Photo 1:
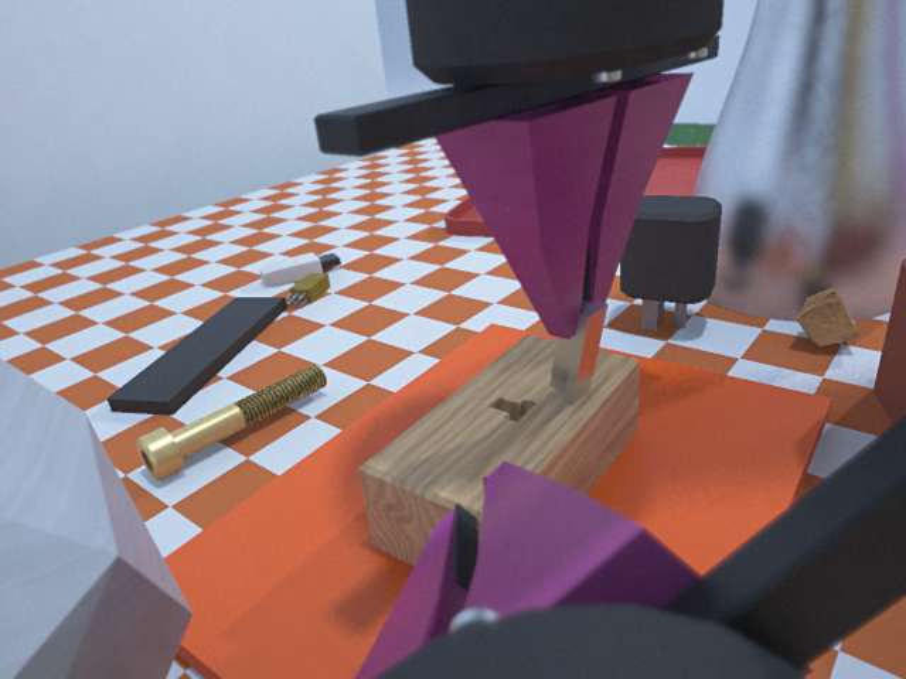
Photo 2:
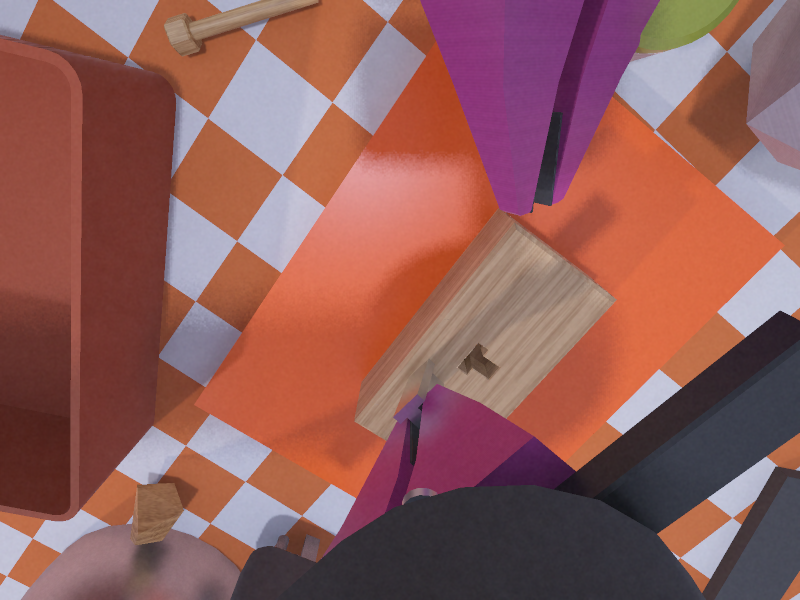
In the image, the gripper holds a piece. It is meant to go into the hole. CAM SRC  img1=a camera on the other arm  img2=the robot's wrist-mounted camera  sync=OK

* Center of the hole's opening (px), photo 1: (510, 406)
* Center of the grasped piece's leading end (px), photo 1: (567, 390)
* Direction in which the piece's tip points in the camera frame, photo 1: [-0.04, 0.82, 0.58]
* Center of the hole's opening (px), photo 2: (481, 364)
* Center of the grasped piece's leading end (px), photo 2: (429, 378)
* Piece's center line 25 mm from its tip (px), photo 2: (419, 414)
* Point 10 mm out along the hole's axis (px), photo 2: (486, 381)
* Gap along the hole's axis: 1.1 mm
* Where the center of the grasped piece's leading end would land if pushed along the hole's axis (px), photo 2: (429, 376)
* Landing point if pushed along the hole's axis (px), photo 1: (567, 394)
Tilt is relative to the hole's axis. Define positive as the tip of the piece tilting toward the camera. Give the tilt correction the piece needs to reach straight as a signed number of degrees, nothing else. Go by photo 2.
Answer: 10
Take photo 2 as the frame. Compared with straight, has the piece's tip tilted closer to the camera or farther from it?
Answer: Farther from the camera.
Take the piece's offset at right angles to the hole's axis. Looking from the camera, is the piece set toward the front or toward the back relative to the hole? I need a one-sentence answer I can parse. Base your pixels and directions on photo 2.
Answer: It is set toward the back.
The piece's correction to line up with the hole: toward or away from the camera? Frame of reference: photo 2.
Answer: Toward
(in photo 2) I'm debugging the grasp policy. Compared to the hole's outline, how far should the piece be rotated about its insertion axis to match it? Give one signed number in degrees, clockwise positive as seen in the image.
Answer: -6°
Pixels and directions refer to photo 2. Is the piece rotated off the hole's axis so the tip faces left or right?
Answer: Right
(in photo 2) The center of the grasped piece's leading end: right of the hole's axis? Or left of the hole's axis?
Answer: Left
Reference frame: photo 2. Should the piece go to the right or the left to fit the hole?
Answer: It should go to the right.
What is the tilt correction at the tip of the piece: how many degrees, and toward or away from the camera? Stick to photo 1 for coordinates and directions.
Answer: 8° toward the camera
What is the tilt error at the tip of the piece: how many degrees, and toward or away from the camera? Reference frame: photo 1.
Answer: 8° away from the camera
